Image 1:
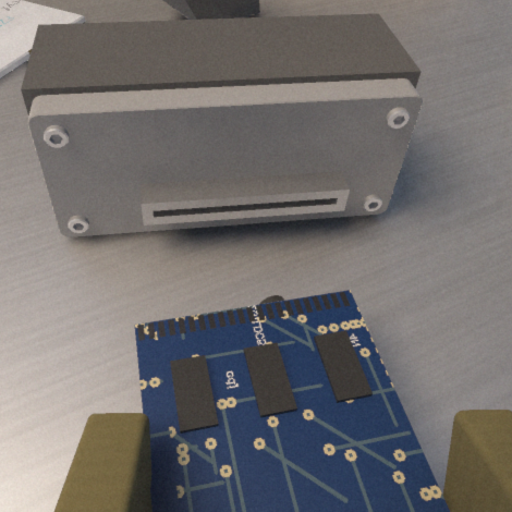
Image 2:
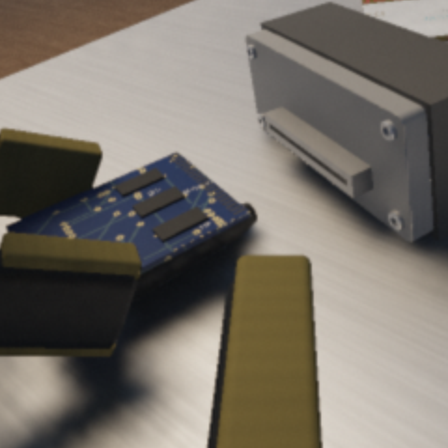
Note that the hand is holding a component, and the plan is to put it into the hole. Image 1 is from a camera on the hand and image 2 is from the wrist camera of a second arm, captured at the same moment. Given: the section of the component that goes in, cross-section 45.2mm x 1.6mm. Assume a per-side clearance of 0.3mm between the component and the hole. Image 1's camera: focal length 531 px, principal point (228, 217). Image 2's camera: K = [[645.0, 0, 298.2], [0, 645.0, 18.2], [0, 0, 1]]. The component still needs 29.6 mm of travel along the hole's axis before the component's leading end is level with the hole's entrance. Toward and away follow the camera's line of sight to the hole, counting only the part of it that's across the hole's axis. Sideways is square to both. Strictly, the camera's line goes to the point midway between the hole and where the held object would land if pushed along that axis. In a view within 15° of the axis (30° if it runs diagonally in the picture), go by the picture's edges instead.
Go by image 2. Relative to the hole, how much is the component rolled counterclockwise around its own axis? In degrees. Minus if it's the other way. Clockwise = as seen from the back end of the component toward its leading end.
0

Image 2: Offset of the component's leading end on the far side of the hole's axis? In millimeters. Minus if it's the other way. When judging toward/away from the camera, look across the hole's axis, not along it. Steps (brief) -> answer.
Image 2: leading end at (211, 180), hole at (304, 151)
Image 1: leading end at (245, 308), hole at (246, 207)
Let g be the gap along the axis, d the offset away from image 2's camera, and s the offset downward in image 2
s ≈ -2.9 mm
In image 2 it looks 28.7 mm out along the axis: 0.92 g + 0.4 d = 28.7
In image 1 it looks -4.7 mm across the axis (right is positive): -0.93 d + 0.37 s = -4.7
Solving: g = 29.5 mm, d = 3.9 mm
Final answer: +3.9

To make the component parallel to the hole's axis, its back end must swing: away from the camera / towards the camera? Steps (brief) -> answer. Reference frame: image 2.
If it were straight, the component would be seen about 75° from end-on
It's seen about 71° from end-on
Its back end leans 75 - 71 = 4° towards the camera, so its leading end points away from the camera
Final answer: away

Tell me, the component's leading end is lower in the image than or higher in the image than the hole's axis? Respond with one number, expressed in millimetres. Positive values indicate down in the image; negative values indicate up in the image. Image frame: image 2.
-2.9
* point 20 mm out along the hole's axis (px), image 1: (260, 270)
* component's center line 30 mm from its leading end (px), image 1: (285, 455)
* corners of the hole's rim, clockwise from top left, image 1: (152, 211), (337, 197), (336, 204), (153, 217)
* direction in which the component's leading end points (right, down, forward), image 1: [-0.20, -0.70, 0.68]
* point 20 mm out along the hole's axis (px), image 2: (247, 176)
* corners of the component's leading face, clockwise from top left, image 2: (178, 151), (249, 210), (250, 215), (179, 155)
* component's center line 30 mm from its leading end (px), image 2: (113, 226)
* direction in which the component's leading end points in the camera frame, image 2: [0.81, -0.28, 0.52]
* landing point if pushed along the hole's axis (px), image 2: (296, 145)
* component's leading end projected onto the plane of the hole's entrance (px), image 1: (227, 208)

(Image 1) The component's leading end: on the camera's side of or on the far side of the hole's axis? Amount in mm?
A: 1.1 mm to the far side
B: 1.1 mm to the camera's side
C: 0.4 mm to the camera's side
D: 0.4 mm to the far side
B
